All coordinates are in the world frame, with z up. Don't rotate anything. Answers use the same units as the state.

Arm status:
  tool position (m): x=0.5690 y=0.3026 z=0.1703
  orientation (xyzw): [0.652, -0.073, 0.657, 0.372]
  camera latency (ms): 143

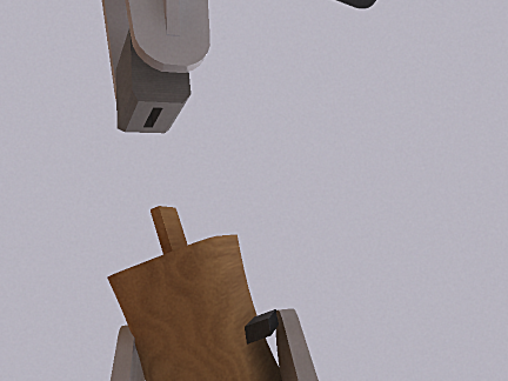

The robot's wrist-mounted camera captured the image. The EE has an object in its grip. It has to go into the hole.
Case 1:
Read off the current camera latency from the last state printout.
143 ms
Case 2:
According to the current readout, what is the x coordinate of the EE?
0.5690
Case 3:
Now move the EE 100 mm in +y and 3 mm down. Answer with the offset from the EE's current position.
x=0.0000 y=0.1000 z=-0.0030
